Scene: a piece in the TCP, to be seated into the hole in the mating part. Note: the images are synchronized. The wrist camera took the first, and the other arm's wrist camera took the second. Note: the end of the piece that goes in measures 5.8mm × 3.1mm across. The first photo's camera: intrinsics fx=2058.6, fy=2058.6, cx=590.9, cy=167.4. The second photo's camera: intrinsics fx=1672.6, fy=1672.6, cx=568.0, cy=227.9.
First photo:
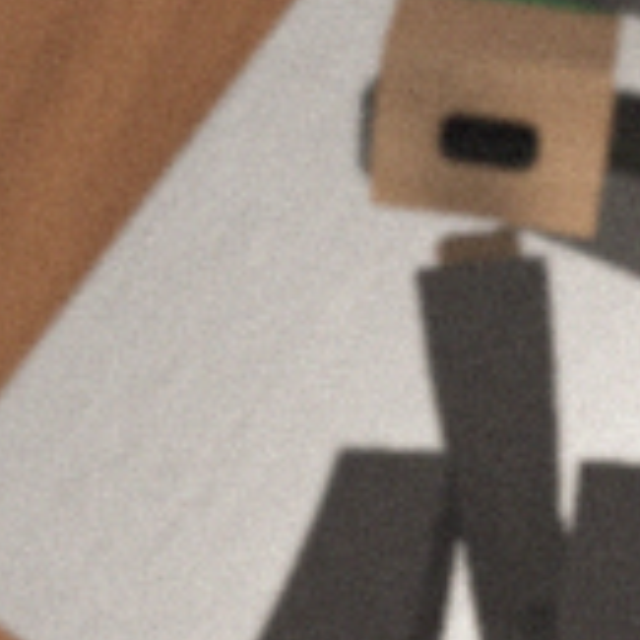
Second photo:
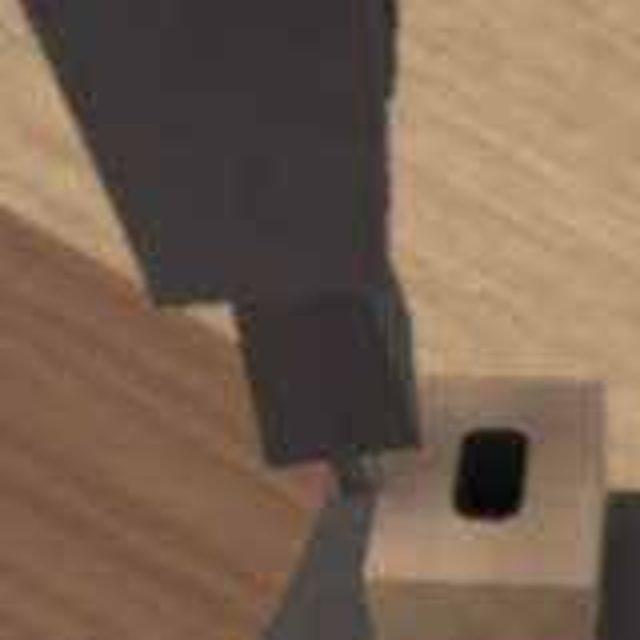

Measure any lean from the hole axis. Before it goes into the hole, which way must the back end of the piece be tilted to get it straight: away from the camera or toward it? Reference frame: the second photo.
The back end must be tilted 10° away from the camera.
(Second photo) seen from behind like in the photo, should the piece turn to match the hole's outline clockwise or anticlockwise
clockwise
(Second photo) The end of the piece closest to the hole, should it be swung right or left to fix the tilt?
It should be swung left.
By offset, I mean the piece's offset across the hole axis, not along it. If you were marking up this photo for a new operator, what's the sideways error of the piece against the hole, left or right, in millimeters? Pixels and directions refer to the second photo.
Left, 7.0 mm
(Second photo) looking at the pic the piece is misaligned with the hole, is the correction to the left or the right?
to the right
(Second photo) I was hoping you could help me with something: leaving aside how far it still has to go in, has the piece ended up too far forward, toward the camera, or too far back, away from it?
back
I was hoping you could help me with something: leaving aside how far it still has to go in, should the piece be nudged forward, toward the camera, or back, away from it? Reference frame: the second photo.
forward
